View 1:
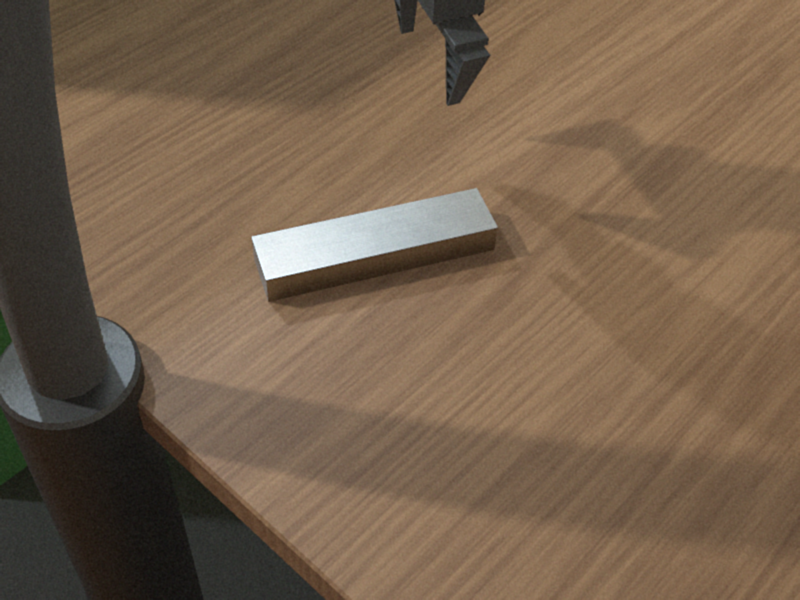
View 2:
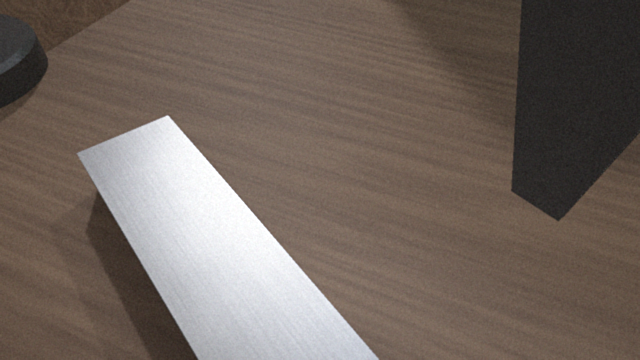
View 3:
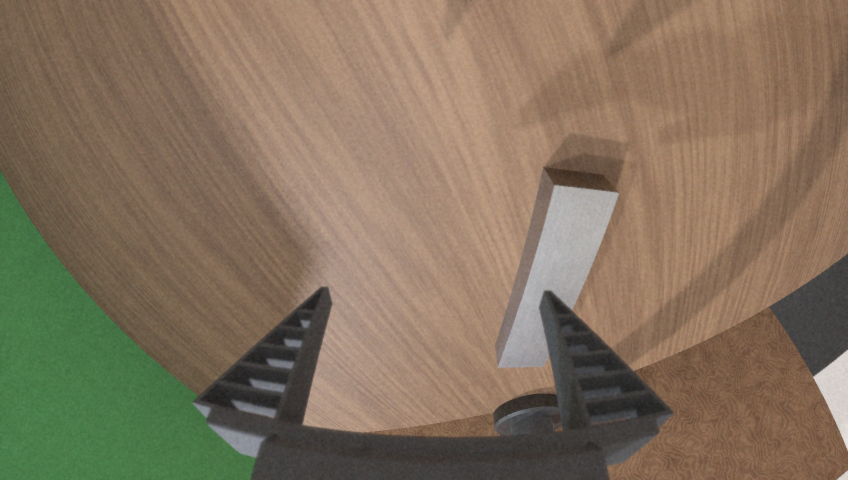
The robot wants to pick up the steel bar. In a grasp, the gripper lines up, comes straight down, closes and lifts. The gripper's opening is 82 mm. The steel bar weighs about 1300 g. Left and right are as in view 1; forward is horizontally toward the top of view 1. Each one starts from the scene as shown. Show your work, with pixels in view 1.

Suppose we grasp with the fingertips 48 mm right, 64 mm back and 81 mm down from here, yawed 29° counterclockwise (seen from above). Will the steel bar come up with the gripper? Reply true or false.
Open fingertips: (446, 186) and (536, 239)
Their height above the table: 11 mm
Way in: clear.
The fingers overlap it by 13 mm from their tips.
They meet a corner or a slope.
That's too steep for friction to hold.
Answer: false

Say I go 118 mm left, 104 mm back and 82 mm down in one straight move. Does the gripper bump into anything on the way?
Path of the gripper's tip: (429, 66) to (257, 249)
Height above the table: 91 mm to 9 mm
After 148 mm, a finger hits the steel bar at (311, 257).
Answer: Yes
